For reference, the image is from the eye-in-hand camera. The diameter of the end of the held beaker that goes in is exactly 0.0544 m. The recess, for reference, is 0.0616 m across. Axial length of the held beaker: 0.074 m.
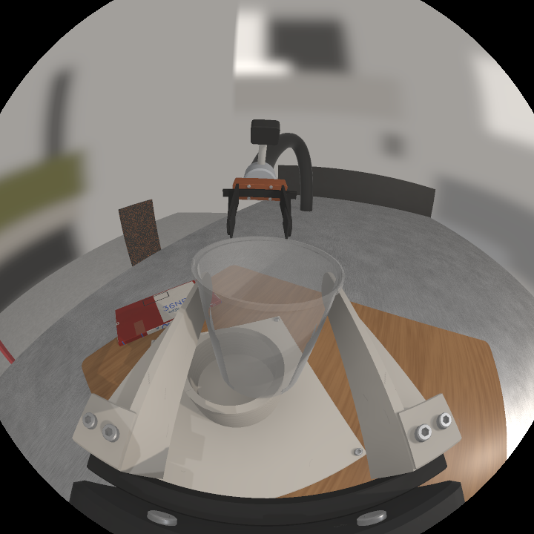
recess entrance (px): (230, 364)
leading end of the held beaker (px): (260, 362)
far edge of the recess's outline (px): (228, 332)
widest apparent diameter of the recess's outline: 90 px
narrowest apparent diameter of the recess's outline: 73 px
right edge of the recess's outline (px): (275, 358)
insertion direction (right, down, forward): [0.00, 0.88, 0.47]
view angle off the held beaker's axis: 35°
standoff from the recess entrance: 2.3 mm
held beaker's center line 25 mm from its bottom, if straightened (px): (259, 338)
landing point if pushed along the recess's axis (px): (260, 364)
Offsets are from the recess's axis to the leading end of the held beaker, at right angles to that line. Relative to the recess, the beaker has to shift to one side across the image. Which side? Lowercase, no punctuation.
left
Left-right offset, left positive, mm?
-19.9 mm
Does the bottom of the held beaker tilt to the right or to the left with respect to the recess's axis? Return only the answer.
left
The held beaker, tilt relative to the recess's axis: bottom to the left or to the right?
left
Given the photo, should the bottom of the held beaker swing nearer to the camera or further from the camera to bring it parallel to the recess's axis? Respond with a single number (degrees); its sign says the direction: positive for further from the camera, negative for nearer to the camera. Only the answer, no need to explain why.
+1
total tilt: 5°
